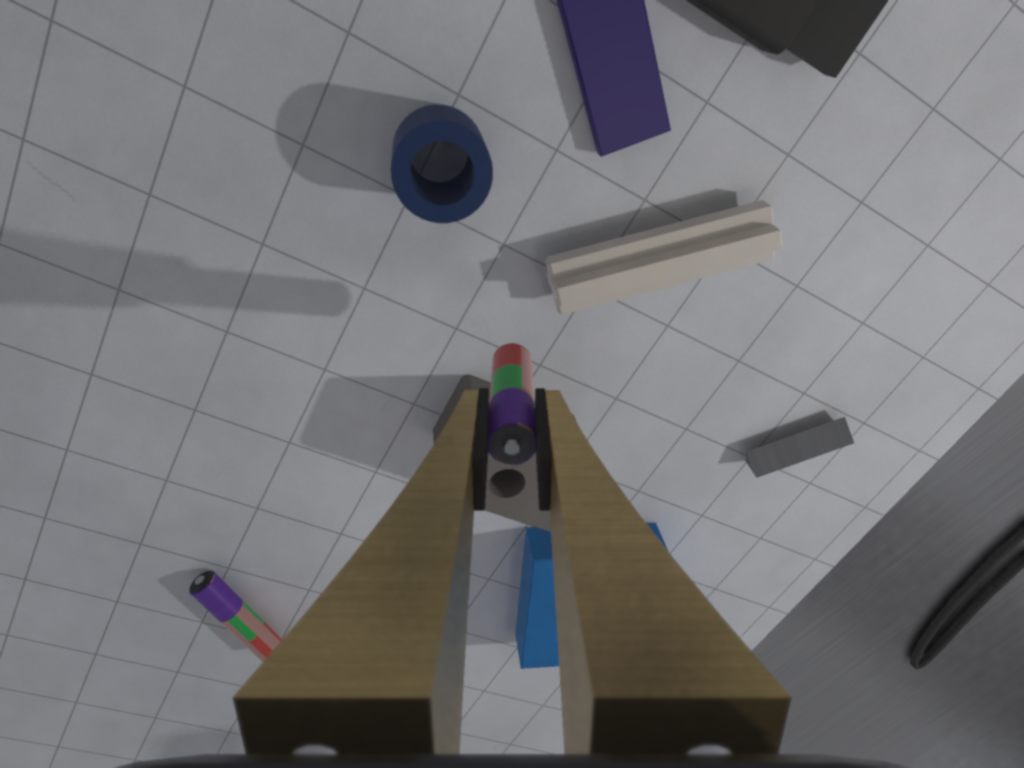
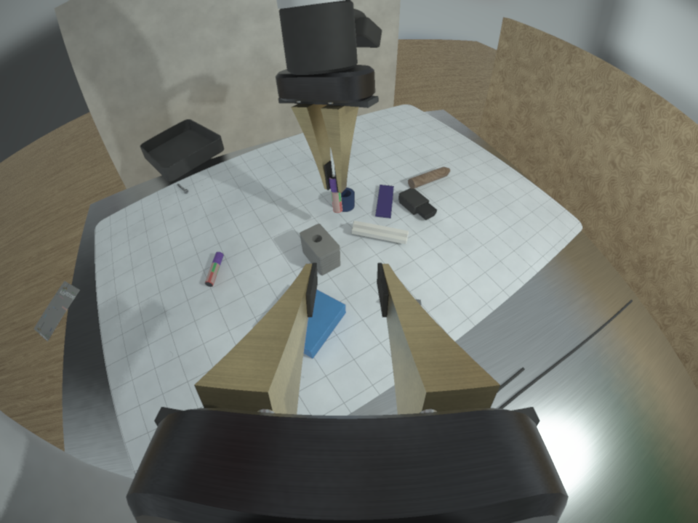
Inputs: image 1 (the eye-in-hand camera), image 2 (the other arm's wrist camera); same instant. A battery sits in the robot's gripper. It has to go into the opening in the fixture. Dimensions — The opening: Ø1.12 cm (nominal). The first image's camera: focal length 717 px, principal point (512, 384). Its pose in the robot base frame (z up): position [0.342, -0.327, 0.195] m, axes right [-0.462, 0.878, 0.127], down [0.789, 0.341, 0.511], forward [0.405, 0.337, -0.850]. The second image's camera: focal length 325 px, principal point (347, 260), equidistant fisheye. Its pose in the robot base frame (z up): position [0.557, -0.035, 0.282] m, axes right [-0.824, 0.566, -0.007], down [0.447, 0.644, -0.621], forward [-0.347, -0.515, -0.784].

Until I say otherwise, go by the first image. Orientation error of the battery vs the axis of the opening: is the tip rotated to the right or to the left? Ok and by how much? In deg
right, 6 degrees

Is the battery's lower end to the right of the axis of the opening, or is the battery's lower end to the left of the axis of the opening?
right

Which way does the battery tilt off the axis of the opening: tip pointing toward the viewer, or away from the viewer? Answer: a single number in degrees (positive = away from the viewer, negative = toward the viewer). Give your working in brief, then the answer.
Tip at (511, 360)
30 mm back along its center line: (511, 413)
If it were straight, that would be at (528, 424)
The difference has a component of 13.1 px toward the viewer
At about 3.63 px/mm, that's 13.1 / 3.63 = 3.6 mm
Its rear end leans asin(3.6 / 30) = 7° that way, so its tip points away from the viewer
Final answer: 7

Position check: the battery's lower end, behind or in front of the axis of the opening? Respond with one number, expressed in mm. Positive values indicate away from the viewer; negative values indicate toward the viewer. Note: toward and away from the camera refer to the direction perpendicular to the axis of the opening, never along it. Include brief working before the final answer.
The first image: tip at (511, 360), opening at (507, 483)
The second image: tip at (337, 210), opening at (316, 238)
Let g be the gap along the axis, d the offset away from the first image's camera, and s the offset to the right in the first image
s ≈ 8.8 mm
In the first image it looks -31.2 mm out along the axis: 0.64 g + 0.77 d - 0.02 s = -31.2
In the second image it looks 28.8 mm out along the axis: 0.68 g - 0.66 d - 0.32 s = 28.8
Solving: g = 4.1 mm, d = -43.7 mm
Final answer: -43.7
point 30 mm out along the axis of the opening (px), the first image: (520, 554)
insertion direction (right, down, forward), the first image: [-0.13, -0.51, 0.85]
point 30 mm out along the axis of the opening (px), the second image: (314, 218)
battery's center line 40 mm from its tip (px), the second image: (334, 179)
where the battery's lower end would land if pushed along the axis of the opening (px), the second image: (337, 213)
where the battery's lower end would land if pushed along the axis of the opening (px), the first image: (510, 353)
